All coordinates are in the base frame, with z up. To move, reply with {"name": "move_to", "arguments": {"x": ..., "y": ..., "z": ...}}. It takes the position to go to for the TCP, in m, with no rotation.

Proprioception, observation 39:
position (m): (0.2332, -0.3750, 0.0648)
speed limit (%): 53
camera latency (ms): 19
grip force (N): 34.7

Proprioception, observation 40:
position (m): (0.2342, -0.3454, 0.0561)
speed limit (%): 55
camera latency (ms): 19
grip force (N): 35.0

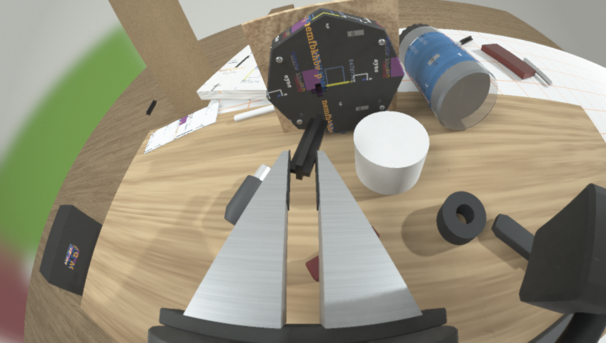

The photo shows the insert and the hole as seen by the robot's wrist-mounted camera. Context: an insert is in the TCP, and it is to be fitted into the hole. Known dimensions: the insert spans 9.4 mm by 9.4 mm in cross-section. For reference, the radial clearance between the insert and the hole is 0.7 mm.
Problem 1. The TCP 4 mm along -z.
{"name": "move_to", "arguments": {"x": 0.2342, "y": -0.3454, "z": 0.0521}}
